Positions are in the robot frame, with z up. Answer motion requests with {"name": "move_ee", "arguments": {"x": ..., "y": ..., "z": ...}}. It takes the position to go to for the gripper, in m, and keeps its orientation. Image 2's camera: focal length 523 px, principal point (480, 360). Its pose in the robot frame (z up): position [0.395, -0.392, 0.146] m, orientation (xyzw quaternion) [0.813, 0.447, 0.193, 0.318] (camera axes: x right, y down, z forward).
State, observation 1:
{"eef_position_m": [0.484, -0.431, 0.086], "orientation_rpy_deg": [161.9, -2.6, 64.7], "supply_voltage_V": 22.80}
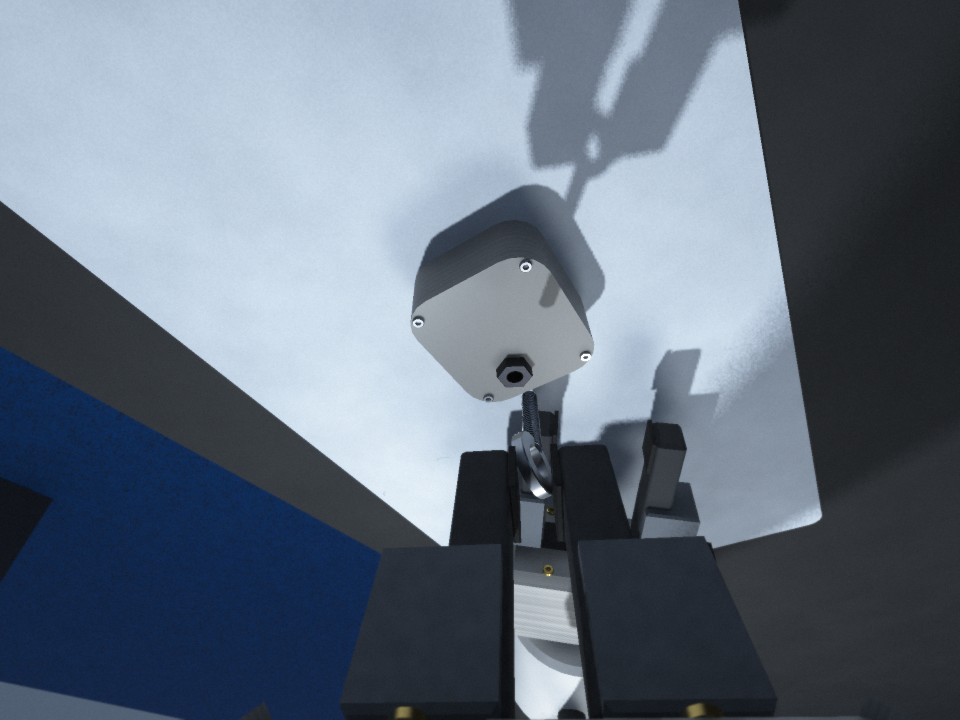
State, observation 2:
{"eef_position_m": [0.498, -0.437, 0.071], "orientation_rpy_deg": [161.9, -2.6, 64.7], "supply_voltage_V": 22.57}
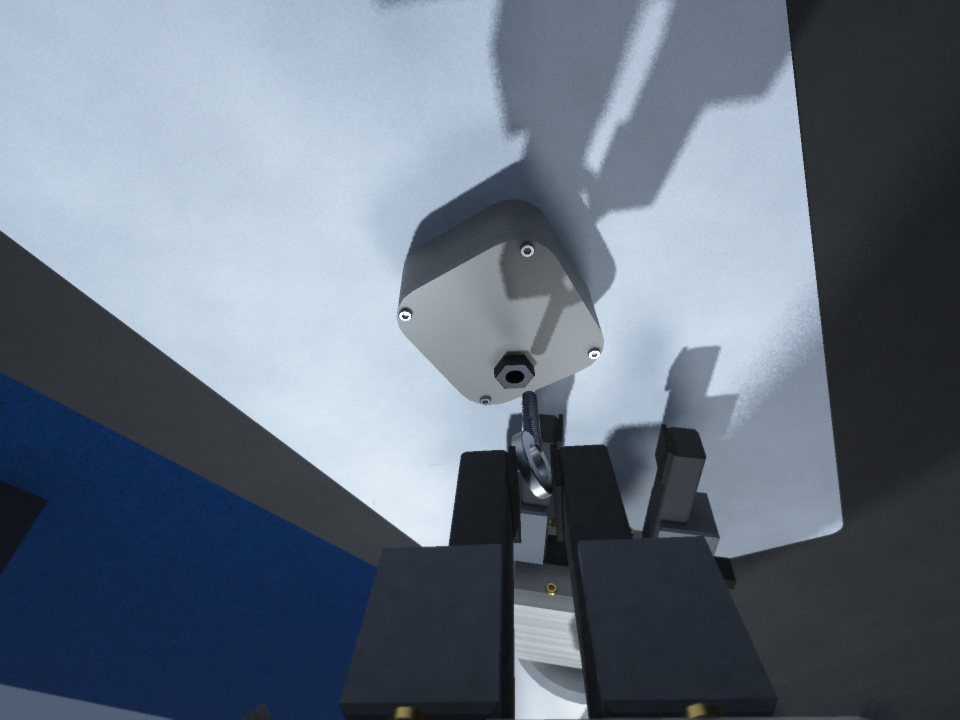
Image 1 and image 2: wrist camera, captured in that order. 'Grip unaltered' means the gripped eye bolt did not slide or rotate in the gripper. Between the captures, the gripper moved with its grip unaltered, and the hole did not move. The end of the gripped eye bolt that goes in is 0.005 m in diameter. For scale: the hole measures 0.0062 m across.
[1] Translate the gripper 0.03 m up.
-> {"name": "move_ee", "arguments": {"x": 0.498, "y": -0.437, "z": 0.101}}
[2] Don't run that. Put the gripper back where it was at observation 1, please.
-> {"name": "move_ee", "arguments": {"x": 0.484, "y": -0.431, "z": 0.086}}
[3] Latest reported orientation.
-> [161.9, -2.6, 64.7]
